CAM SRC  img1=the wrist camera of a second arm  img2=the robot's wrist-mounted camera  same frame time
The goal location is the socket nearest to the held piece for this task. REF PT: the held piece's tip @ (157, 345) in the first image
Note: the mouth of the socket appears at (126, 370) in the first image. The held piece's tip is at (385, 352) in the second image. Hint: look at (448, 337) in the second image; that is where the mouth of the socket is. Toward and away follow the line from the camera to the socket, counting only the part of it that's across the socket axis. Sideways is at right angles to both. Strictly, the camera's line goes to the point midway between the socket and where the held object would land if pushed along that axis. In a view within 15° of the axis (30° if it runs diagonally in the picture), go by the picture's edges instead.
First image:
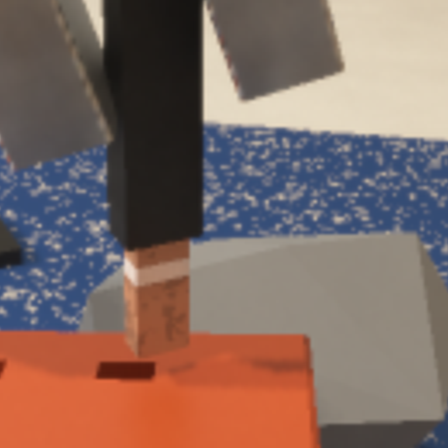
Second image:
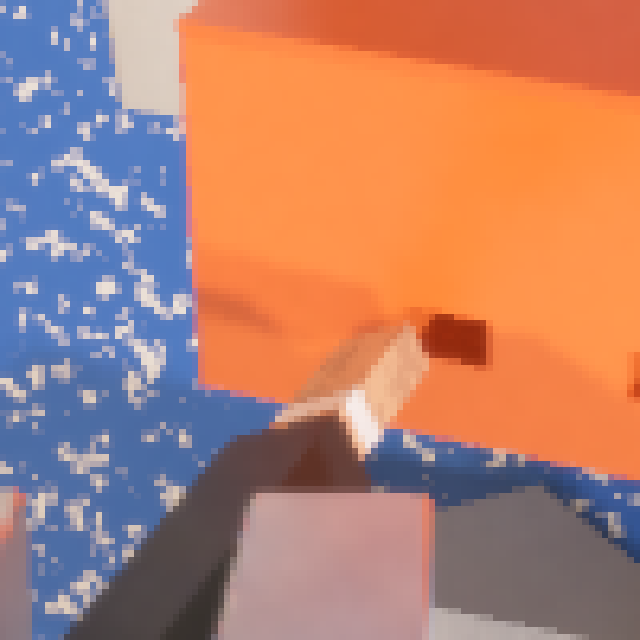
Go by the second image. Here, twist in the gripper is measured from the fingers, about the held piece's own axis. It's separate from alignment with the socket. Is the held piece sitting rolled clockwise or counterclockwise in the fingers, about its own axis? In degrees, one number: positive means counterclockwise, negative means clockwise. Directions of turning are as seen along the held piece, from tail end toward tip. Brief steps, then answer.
Across its tip, its midline runs from (375, 330) to (396, 374)
Square in the fingers, that would run from (385, 330) to (386, 374)
So it's rolled about 27° counterclockwise
So: 27
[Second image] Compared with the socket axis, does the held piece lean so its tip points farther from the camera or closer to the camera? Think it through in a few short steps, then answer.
If it were straight, the held piece would be seen about 42° from end-on
It's seen about 39° from end-on
Its tail end leans 42 - 39 = 3° closer to the camera, so its tip points farther from the camera
So: farther
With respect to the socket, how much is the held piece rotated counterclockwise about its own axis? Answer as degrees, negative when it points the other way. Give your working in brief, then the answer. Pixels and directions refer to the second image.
Across its tip, its midline runs from (375, 330) to (396, 374)
Matched to the socket, that would run from (385, 330) to (385, 374)
So it's rolled about 27° counterclockwise
So: 27
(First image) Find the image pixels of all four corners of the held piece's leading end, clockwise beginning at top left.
(126, 344), (176, 331), (189, 347), (137, 360)
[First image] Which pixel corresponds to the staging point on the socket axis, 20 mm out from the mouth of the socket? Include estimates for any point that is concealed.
(122, 162)
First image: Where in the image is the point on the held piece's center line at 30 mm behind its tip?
(153, 24)
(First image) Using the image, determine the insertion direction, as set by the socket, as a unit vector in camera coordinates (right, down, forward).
[-0.02, 0.96, 0.26]
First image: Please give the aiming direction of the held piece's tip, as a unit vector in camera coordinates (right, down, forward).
[-0.02, 0.95, 0.31]
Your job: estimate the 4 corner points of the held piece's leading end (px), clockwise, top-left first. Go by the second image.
(340, 340), (410, 320), (431, 364), (361, 383)
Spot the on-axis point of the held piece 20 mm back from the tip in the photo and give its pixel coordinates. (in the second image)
(222, 562)
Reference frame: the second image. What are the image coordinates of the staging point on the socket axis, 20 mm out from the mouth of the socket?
(298, 558)
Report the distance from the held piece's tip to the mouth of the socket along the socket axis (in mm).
2.5 mm
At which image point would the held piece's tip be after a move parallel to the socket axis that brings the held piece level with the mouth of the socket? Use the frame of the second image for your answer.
(403, 328)
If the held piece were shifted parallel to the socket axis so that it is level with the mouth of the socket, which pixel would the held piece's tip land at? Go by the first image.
(157, 370)
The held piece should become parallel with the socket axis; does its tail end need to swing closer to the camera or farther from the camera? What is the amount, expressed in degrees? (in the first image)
farther, 3°
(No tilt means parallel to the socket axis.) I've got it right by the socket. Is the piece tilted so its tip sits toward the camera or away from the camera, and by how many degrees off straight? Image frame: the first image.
Tip away from the camera, 3°
